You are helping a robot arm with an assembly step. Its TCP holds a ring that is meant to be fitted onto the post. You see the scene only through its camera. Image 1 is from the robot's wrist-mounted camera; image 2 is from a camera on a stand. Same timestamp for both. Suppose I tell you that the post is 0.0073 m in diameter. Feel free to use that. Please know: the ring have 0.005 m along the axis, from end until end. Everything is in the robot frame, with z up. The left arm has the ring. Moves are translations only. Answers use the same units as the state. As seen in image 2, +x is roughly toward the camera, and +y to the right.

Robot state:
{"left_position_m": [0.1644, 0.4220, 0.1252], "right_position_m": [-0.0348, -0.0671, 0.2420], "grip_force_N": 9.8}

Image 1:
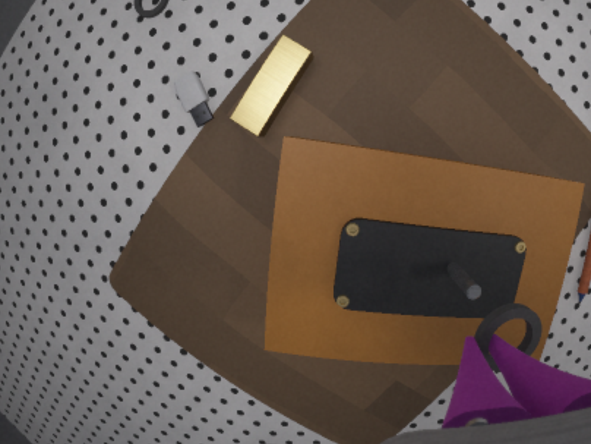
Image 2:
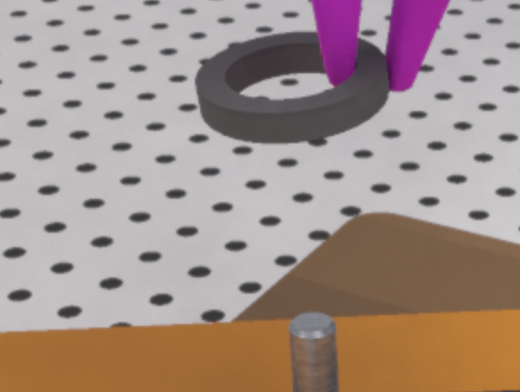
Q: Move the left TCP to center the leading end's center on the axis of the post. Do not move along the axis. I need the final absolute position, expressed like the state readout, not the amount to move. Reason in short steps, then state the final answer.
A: Now at [0.1644, 0.4220, 0.1252]
Move by [0.0030, 0.0009, 0.0000]
x: 0.1644 + 0.0030 = 0.1674
y: 0.4220 + 0.0009 = 0.4229
z: 0.1252 + 0.0000 = 0.1252
=> [0.1674, 0.4229, 0.1252]
